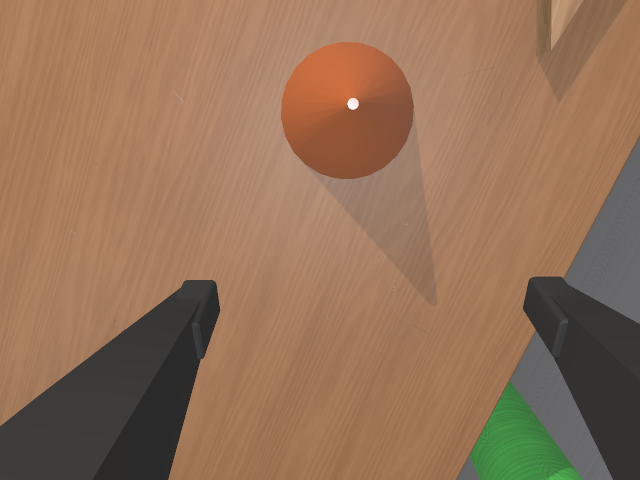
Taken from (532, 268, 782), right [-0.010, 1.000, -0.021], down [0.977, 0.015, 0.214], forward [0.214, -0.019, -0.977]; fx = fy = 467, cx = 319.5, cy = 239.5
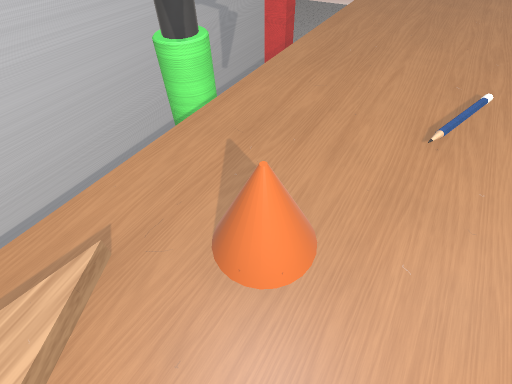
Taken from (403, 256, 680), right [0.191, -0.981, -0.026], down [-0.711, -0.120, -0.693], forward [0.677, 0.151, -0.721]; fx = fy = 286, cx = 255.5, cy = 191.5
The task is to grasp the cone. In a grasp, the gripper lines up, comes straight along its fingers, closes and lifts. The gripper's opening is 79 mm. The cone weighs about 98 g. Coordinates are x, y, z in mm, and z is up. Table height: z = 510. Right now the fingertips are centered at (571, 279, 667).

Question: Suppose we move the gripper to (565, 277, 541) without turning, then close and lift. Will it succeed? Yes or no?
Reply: No

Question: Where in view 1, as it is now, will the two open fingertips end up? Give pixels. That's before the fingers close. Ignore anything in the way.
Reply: (271, 204) and (424, 202)

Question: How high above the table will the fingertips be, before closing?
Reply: 31 mm

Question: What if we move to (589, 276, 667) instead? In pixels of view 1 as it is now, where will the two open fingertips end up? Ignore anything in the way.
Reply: (210, 358) and (506, 357)

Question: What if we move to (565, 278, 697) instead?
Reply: (179, 312) and (589, 309)
